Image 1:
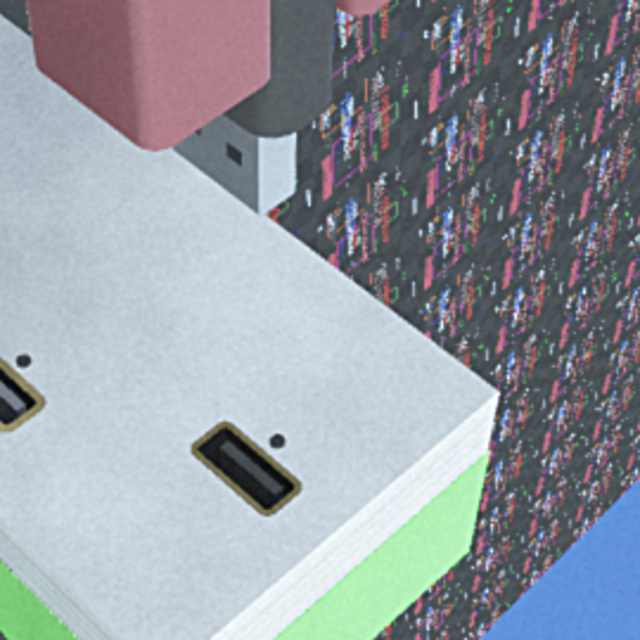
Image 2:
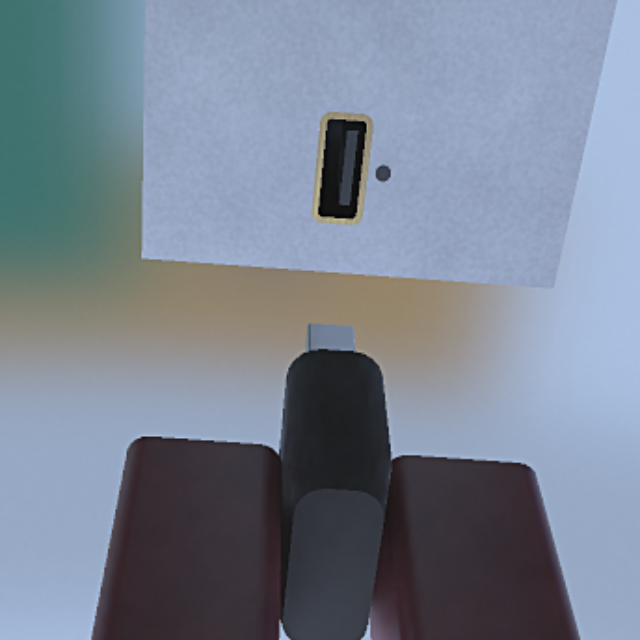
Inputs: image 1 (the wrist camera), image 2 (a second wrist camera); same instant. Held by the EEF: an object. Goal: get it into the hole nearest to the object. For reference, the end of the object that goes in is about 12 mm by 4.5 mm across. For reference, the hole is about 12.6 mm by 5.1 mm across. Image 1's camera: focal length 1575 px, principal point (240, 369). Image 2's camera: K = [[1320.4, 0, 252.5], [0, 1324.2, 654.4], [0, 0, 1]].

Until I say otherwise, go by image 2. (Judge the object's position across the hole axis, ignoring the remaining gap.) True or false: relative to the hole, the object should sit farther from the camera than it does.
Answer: False
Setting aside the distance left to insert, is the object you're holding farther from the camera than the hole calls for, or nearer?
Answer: Farther
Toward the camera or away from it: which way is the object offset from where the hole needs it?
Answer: Away
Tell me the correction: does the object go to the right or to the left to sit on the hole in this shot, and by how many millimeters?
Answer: To the right, 3.3 millimeters
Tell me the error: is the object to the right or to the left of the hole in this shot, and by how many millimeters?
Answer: To the left, 3.3 millimeters
